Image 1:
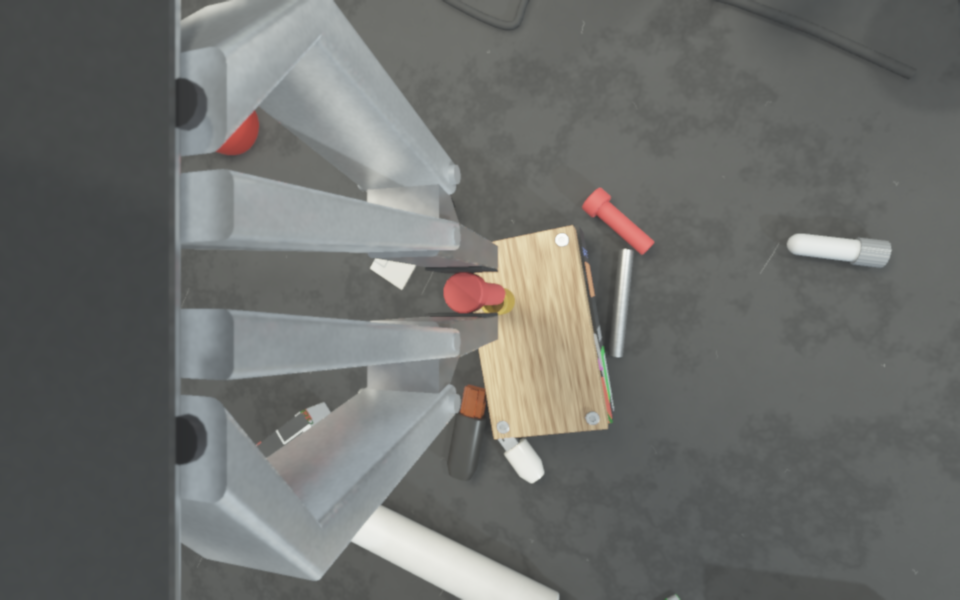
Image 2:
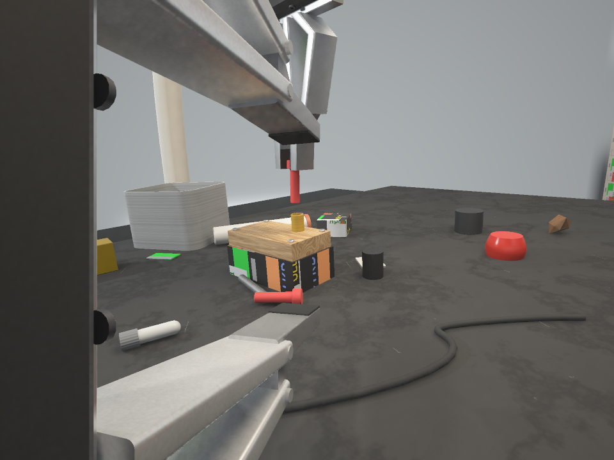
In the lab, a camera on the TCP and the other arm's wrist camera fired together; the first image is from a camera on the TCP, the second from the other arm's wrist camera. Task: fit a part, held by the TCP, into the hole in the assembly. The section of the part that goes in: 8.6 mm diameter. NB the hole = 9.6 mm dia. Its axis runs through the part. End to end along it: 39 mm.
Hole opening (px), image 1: (493, 301)
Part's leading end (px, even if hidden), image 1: (495, 294)
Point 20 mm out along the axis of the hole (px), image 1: (480, 303)
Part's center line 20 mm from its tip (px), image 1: (480, 293)
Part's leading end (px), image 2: (295, 202)
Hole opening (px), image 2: (297, 213)
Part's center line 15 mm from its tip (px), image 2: (294, 186)
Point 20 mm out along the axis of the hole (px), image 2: (295, 193)
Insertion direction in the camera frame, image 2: [0.06, 0.97, 0.25]
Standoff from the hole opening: 11.9 mm
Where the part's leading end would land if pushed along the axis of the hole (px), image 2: (296, 215)
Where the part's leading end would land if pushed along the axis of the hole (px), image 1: (502, 293)
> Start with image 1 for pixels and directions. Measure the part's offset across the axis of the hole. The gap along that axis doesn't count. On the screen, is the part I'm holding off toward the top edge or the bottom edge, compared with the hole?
top
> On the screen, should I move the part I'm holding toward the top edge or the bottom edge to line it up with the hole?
bottom
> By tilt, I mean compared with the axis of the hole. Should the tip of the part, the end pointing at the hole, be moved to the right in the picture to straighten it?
No
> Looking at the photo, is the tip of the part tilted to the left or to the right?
To the right.
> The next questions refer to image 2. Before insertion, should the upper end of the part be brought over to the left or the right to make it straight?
left
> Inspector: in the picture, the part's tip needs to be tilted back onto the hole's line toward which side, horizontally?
Right
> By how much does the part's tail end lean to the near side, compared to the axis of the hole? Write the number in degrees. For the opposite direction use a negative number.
0
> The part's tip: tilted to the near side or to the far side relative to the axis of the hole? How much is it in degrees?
0°
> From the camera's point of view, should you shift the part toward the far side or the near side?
The far side
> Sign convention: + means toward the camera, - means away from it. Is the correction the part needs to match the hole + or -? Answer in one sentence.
The correction is -.
